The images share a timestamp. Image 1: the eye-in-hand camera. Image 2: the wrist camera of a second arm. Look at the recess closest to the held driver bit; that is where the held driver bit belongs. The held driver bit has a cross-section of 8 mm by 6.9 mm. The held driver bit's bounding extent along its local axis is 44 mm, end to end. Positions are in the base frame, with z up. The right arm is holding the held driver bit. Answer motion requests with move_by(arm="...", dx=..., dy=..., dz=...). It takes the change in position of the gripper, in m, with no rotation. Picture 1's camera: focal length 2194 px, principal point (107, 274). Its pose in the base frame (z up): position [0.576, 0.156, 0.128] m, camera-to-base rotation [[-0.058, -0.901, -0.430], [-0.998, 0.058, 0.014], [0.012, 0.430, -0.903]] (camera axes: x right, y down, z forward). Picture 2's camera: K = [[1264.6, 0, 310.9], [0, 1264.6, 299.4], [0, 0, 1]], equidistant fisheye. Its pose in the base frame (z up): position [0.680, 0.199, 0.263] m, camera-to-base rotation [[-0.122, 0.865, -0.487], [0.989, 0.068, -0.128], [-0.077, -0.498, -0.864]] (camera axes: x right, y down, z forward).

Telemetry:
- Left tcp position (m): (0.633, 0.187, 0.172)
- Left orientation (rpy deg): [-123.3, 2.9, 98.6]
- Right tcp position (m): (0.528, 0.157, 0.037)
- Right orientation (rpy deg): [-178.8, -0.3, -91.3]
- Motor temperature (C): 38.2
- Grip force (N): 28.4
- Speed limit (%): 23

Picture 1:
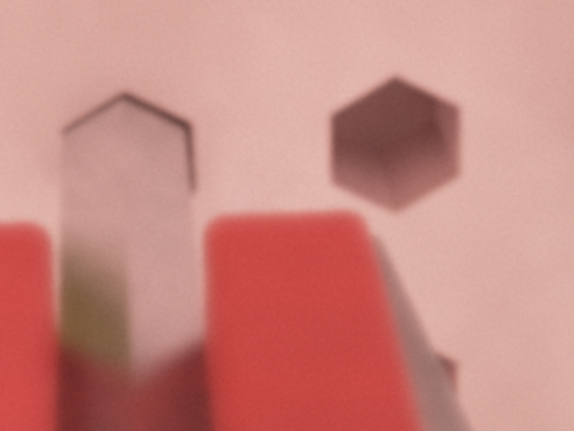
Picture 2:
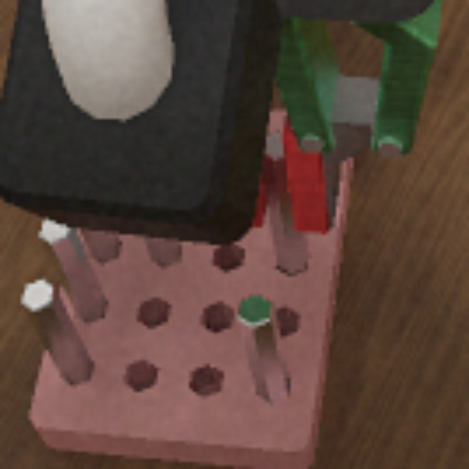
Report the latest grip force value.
28.4 N
